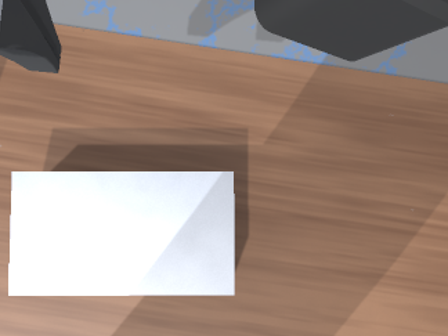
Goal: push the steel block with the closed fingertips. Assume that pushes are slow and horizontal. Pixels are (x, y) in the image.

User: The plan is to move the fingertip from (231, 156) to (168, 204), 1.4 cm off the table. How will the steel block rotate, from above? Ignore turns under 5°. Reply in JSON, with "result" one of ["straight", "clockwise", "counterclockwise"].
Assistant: {"result": "clockwise"}
